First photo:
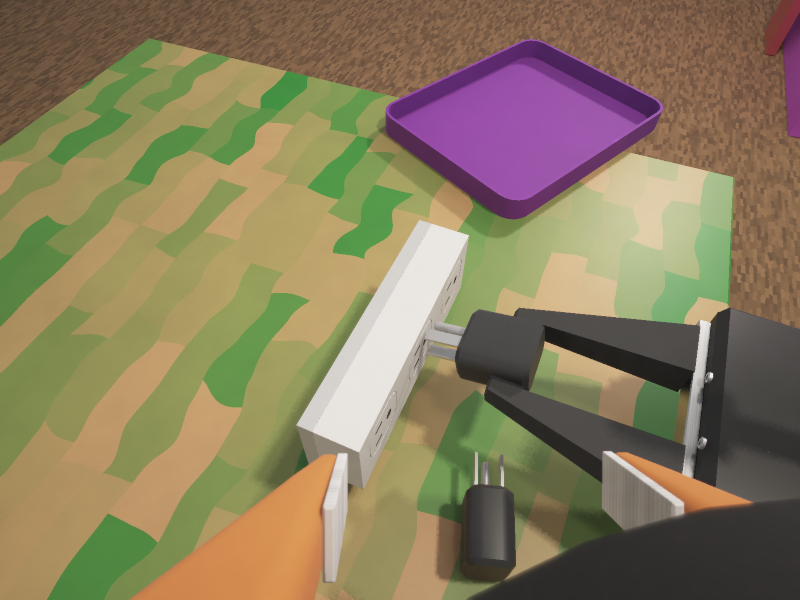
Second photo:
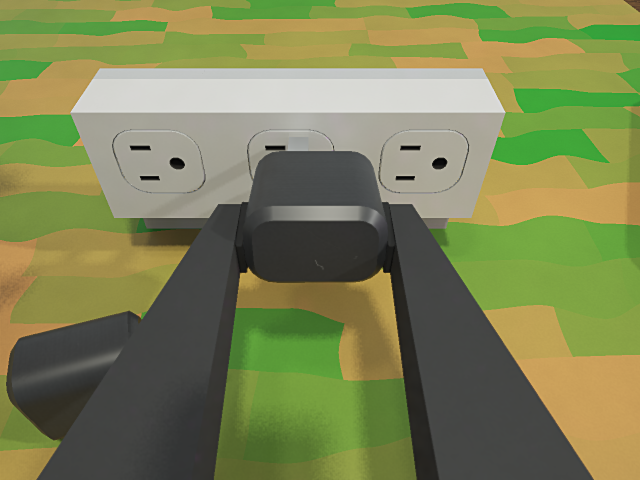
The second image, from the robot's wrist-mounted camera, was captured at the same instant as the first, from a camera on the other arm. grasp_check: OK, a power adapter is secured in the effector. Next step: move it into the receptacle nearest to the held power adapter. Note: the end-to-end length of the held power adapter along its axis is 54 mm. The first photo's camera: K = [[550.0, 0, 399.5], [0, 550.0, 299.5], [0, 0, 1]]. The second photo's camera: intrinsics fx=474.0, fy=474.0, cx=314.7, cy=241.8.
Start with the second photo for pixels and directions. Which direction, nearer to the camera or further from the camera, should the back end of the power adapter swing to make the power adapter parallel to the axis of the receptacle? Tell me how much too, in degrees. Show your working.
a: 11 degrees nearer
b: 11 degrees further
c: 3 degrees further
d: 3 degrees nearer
If it were straight, the power adapter would be seen about 36° from end-on
It's seen about 25° from end-on
Its back end leans 36 - 25 = 11° nearer to the camera, so its tip points further from the camera
So: b
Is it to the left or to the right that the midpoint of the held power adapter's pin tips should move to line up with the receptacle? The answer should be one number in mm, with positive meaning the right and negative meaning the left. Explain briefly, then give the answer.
Tip at (314, 156), receptacle at (291, 163)
Gap along the axis ≈ 2.4 mm
Pushed straight in, it lands at (314, 152)
Its miss has a component of 22.8 px to the right
Scale that way ≈ 2.93 px/mm
Offset = 22.8 / 2.93 = 7.8 mm
So: -7.8
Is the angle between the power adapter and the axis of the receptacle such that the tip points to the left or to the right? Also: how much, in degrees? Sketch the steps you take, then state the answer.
Tip at (314, 156)
50 mm back along its center line: (315, 242)
If it were straight, that would be at (314, 271)
The difference has a component of 0.7 px to the left
At about 3.94 px/mm, that's 0.7 / 3.94 = 0.2 mm
Its back end leans asin(0.2 / 50) = 0° that way
So: 0 degrees
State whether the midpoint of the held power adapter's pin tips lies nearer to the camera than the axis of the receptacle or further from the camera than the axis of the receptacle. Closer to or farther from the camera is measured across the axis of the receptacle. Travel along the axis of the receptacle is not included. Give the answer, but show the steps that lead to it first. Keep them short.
The second photo: tip at (314, 156), receptacle at (291, 163)
The first photo: tip at (431, 334), receptacle at (420, 349)
Let g be the gap along the axis, d the offset away from the second photo's camera, and s the offset to the right in the second photo
s ≈ 7.8 mm
In the second photo it looks -2.8 mm out along the axis: 0.6 g + 0.8 d - 0.03 s = -2.8
In the first photo it looks 2.4 mm out along the axis: 0.98 g + 0.14 d + 0.1 s = 2.4
Solving: g = 2.4 mm, d = -5.0 mm
So: Nearer
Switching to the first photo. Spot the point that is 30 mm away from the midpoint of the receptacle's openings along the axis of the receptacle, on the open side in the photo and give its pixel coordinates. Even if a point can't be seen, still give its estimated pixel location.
(476, 370)
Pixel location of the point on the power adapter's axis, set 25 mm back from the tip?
(478, 345)
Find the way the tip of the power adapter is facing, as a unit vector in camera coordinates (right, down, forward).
[-0.90, -0.19, 0.39]
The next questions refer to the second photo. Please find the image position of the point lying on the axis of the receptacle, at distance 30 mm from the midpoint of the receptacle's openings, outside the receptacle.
(287, 224)
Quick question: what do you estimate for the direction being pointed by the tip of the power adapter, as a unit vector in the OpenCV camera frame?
[-0.01, -0.57, 0.82]
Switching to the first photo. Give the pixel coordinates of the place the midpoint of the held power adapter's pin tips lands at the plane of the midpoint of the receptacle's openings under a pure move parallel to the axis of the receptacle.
(426, 332)
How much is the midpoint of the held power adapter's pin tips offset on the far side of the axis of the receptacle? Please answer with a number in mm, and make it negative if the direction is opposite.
0.4
